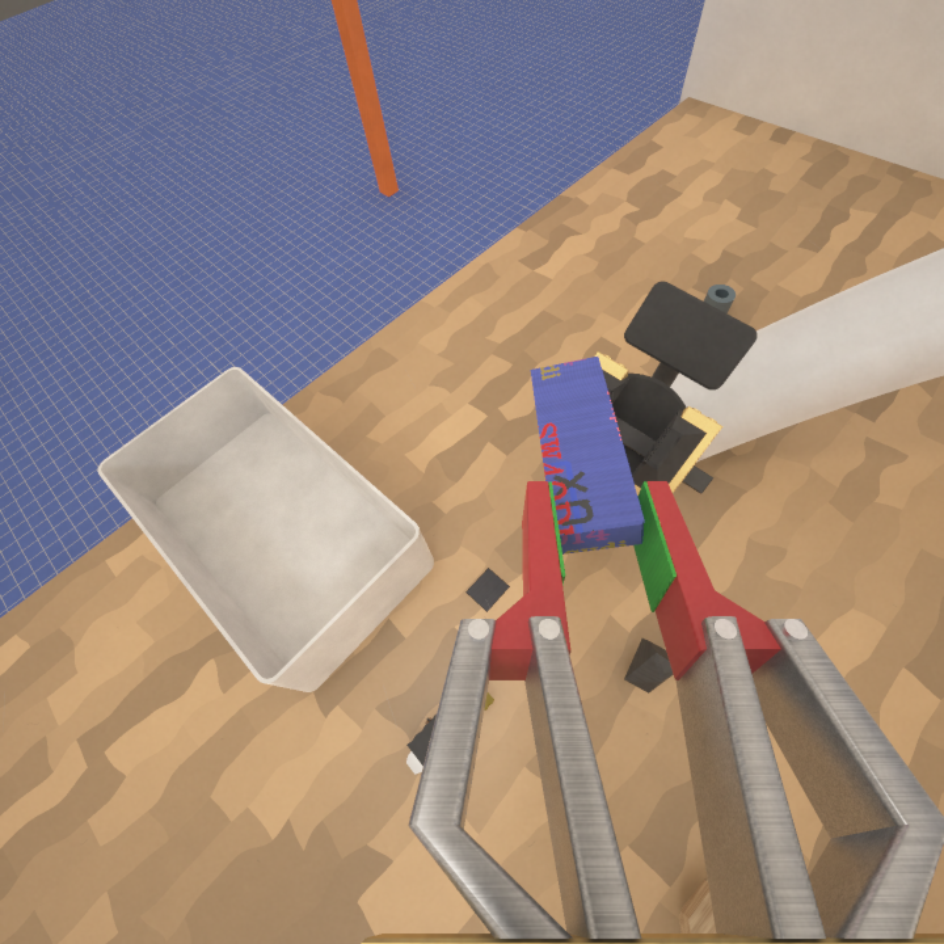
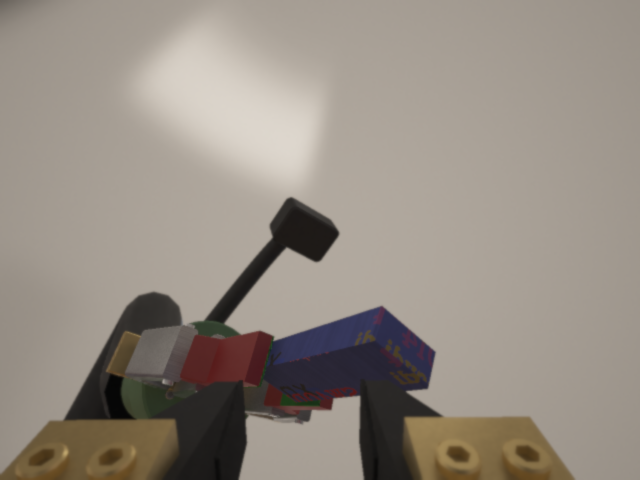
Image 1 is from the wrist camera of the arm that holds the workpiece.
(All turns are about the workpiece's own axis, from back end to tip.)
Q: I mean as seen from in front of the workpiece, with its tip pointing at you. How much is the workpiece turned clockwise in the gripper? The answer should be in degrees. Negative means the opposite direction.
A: 14
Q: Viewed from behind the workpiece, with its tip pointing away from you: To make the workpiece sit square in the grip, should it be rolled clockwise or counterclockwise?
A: clockwise
